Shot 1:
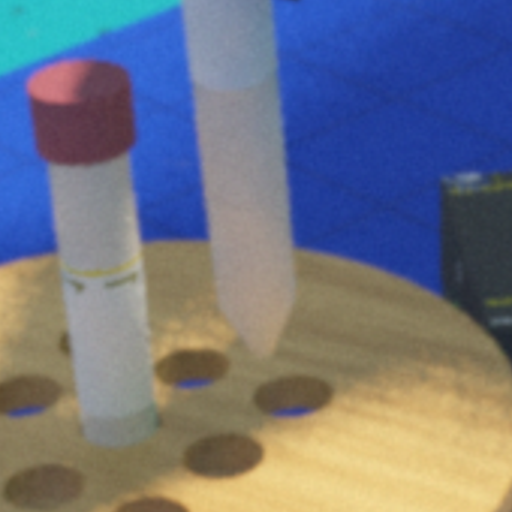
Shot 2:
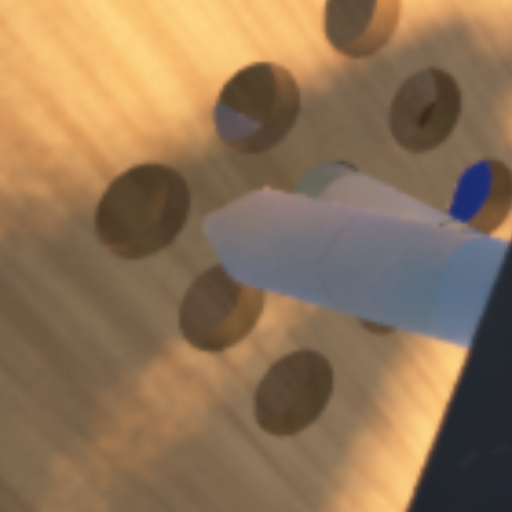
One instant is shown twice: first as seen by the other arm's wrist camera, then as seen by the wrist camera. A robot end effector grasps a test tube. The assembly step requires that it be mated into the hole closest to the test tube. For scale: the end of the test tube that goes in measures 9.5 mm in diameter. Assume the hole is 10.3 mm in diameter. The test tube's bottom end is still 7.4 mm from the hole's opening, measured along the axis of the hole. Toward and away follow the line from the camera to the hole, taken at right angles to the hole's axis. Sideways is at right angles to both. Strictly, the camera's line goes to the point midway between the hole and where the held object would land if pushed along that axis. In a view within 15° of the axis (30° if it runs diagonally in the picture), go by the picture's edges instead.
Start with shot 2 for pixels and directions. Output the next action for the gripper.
Tilt the test tube's rear end 9° toward the bottom of the picture, pivoting on its tip. Move the test tube 2 mm toward the bottom of the picture and 3 mm to the near side. Then guide it straight in.
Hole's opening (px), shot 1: x=293, y=395
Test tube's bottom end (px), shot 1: x=262, y=352
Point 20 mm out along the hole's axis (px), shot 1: x=284, y=253
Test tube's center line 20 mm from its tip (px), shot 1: x=248, y=219
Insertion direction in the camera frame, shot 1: [0.10, 0.78, 0.62]
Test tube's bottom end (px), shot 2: x=212, y=225
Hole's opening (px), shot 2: x=143, y=211
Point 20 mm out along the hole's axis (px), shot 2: x=242, y=272
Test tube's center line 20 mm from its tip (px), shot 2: x=331, y=255
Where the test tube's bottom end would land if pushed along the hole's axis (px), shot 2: x=177, y=203
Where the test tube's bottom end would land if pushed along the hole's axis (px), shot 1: x=266, y=403
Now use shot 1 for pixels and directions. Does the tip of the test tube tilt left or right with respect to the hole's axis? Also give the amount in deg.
1° right
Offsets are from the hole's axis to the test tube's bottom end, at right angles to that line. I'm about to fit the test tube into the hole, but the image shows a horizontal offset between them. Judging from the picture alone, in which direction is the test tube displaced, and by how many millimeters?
Left, 3 mm.
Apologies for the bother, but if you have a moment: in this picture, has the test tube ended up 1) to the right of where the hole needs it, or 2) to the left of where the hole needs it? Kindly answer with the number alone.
2
